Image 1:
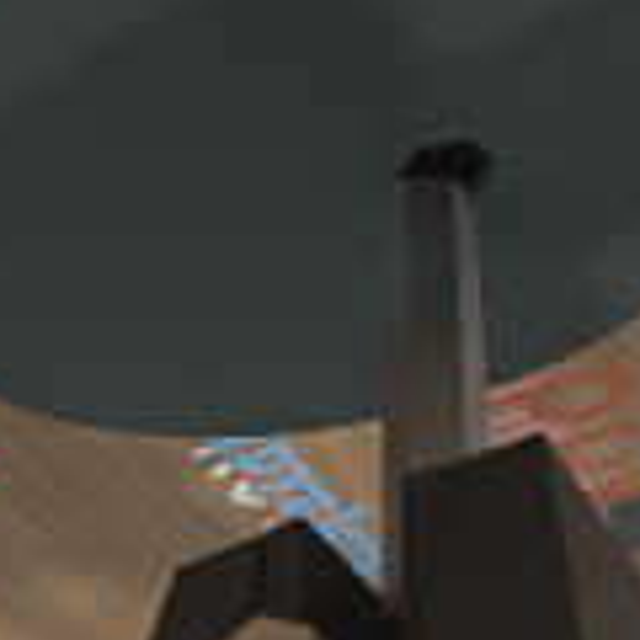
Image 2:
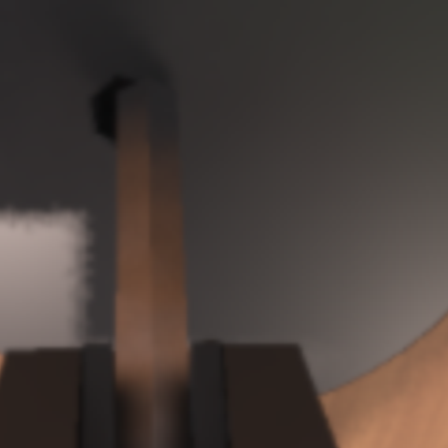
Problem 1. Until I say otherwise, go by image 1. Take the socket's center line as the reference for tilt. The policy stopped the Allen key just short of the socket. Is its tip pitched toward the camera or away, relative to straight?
Its tip is pitched away from the camera.

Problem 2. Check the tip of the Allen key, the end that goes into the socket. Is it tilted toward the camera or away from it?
Away from it

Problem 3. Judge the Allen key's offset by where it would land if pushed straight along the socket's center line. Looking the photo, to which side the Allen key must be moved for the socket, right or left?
Right

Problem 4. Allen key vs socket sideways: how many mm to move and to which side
1.7 mm, right

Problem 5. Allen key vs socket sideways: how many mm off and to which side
1.7 mm, left

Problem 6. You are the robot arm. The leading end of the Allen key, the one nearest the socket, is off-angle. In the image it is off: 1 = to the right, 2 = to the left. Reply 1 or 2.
1

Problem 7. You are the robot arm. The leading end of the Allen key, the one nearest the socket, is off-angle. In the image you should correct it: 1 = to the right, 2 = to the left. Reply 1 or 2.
2

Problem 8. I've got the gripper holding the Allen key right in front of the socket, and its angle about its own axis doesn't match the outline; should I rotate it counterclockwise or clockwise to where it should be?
Rotate it 6° counterclockwise.

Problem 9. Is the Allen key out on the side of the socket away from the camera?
Yes

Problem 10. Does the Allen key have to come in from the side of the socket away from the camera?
Yes
